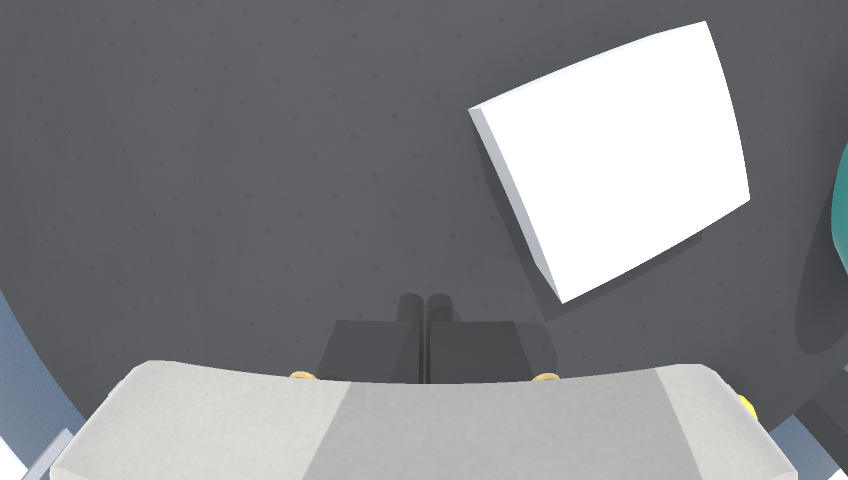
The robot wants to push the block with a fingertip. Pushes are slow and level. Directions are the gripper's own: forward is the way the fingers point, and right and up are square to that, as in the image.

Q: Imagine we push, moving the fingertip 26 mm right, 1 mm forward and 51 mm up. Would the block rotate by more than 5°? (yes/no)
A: yes

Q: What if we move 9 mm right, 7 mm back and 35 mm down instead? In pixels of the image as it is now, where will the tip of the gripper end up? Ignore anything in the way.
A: [454, 425]

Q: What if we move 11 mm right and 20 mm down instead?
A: [461, 375]
